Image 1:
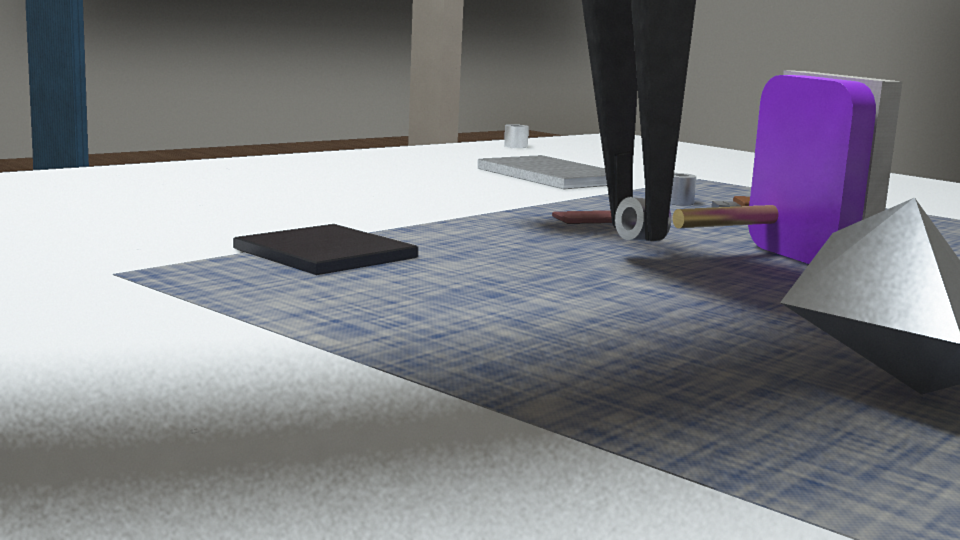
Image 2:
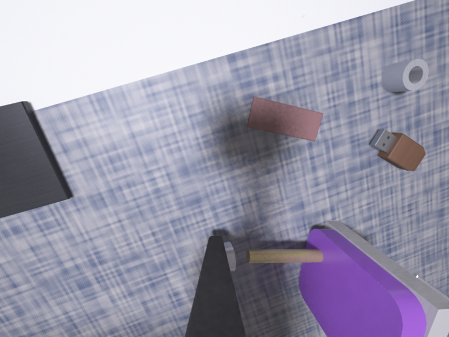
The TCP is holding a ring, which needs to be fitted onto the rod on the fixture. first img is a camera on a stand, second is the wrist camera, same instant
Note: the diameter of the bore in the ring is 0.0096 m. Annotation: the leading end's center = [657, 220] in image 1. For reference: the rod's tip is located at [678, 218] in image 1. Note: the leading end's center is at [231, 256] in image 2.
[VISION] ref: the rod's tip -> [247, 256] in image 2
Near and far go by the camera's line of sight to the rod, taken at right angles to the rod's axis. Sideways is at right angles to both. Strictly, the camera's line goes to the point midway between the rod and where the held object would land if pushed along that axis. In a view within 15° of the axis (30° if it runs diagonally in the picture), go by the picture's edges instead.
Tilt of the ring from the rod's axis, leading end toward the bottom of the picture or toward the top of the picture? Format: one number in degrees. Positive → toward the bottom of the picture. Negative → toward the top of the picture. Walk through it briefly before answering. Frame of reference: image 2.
Leading end at [231, 256]
10 mm back along its center line: [215, 259]
If it were straight, that would be at [215, 256]
The difference has a component of 2.9 px toward the bottom of the picture
At about 1.76 px/mm, that's 2.9 / 1.76 = 1.6 mm
Its rear end leans asin(1.6 / 10) = 9° that way, so its leading end points toward the top of the picture
Answer: -9
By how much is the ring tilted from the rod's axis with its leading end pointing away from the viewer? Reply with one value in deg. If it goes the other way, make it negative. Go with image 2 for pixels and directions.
2
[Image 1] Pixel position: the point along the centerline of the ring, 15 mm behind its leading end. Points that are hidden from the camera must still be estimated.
[629, 218]
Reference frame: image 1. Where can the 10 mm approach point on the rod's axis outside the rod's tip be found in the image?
[658, 219]
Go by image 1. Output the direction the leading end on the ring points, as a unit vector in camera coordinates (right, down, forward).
[0.84, 0.03, 0.55]
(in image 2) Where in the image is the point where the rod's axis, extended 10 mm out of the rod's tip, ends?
[232, 256]
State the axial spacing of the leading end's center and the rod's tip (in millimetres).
10.5 mm
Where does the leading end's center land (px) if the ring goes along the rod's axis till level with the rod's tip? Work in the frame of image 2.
[247, 256]
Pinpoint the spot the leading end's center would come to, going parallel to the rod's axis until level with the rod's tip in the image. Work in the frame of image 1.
[678, 219]
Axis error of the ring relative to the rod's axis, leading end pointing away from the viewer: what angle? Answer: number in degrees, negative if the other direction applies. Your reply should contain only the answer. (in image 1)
8
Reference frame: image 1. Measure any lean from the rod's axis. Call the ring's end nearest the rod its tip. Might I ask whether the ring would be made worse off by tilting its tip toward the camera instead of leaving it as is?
No
